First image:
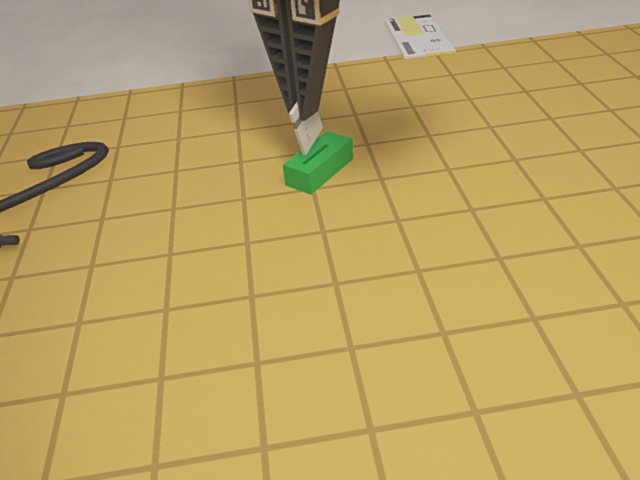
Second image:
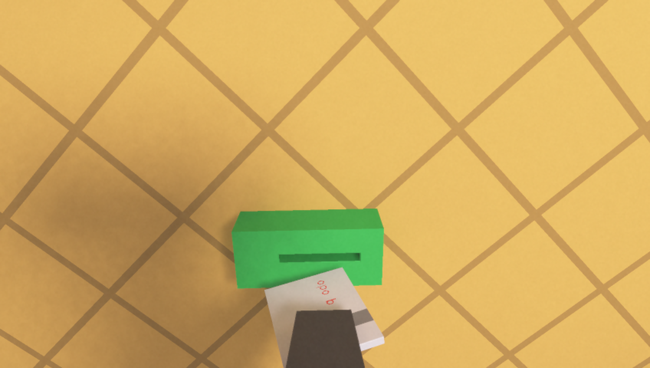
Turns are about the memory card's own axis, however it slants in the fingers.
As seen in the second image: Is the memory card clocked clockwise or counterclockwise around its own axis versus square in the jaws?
Counterclockwise
